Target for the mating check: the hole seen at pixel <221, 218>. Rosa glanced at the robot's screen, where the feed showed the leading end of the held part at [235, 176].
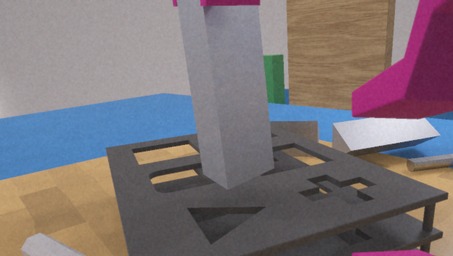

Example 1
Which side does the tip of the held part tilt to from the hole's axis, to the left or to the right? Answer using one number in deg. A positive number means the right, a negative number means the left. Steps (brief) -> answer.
Tip at [235, 176]
50 mm back along its center line: [222, 78]
If it were straight, that would be at [226, 78]
The difference has a component of 3.8 px to the left
At about 2.08 px/mm, that's 3.8 / 2.08 = 1.8 mm
Its top leans asin(1.8 / 50) = 2° that way, so its tip points to the right
Answer: +2
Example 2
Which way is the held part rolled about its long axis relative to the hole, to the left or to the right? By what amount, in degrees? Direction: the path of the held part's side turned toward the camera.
Right, 1°
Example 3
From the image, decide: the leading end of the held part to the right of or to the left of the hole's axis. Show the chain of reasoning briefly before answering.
Tip at [235, 176], hole at [221, 218]
Gap along the axis ≈ 11.3 mm
Pushed straight in, it lands at [237, 196]
Its miss has a component of 17.3 px to the right
Scale that way ≈ 1.99 px/mm
Offset = 17.3 / 1.99 = 8.7 mm
Answer: Right
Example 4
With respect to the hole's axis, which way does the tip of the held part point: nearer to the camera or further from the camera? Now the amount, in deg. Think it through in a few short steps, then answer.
If it were straight, the held part would be seen about 70° from end-on
It's seen about 76° from end-on
Its top leans 76 - 70 = 6° further from the camera, so its tip points nearer to the camera
Answer: Nearer, 6°
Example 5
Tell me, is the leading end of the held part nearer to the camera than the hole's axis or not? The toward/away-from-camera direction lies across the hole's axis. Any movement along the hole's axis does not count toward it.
No
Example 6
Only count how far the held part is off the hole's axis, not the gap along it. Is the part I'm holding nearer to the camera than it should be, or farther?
It's farther than it should be.
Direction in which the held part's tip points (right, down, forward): [0.10, 0.96, 0.25]
